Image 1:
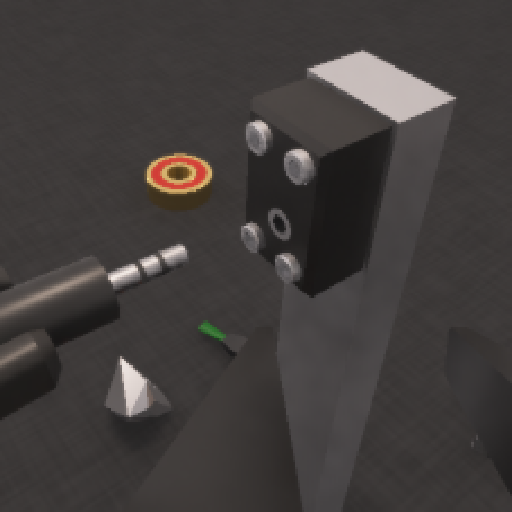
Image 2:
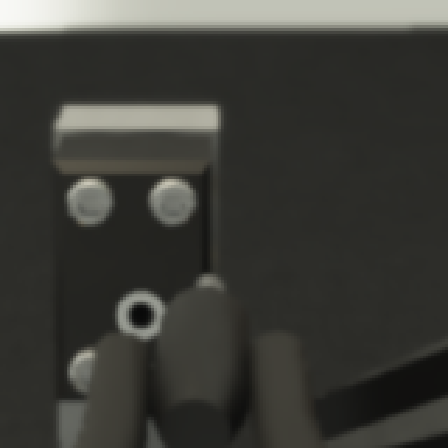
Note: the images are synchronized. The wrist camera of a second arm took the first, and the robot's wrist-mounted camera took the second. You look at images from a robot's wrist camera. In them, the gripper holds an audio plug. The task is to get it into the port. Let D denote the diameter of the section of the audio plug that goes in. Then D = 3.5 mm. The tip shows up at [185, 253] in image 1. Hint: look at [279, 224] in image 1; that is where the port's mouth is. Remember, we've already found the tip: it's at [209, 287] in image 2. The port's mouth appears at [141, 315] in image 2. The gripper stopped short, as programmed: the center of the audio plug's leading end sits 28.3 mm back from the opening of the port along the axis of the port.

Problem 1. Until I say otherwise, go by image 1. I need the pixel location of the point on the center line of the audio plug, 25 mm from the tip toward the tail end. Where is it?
[32, 318]
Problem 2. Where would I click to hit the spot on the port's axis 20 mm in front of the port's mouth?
[196, 263]
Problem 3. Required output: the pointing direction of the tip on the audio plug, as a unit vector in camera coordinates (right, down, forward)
[0.82, -0.35, 0.44]
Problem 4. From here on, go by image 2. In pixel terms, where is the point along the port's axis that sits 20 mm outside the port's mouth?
[134, 370]
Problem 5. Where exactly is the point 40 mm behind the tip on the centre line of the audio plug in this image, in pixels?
[195, 432]
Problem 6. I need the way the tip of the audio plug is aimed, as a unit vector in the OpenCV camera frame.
[0.04, -0.16, 0.99]
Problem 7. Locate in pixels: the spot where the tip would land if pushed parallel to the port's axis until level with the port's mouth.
[207, 220]
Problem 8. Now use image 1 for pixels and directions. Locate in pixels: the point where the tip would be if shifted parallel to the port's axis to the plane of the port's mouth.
[319, 191]
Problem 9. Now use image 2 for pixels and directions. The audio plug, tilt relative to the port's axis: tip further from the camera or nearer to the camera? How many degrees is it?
0 degrees
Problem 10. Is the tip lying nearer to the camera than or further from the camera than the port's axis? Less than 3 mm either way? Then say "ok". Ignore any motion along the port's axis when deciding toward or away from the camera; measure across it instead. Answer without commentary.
nearer
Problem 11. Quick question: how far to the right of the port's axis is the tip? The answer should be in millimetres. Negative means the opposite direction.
8.7
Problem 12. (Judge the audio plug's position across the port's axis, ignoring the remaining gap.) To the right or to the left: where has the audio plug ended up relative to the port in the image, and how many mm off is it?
To the right, 8.7 mm
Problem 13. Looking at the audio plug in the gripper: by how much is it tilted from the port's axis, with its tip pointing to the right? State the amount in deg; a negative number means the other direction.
2
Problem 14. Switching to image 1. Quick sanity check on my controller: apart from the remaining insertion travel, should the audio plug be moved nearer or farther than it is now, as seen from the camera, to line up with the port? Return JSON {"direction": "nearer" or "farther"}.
{"direction": "farther"}
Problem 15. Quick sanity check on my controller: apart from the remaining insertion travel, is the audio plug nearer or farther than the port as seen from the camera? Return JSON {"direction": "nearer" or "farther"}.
{"direction": "nearer"}
